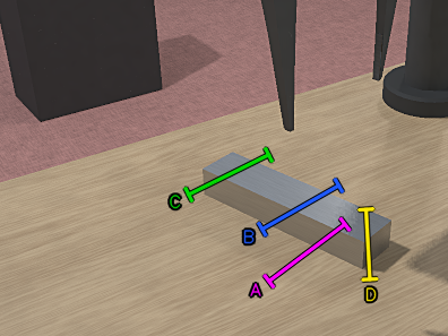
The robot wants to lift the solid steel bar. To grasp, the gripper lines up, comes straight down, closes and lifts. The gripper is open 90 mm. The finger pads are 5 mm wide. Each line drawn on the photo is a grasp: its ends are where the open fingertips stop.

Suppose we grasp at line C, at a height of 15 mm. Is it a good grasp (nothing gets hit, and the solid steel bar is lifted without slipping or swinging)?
No
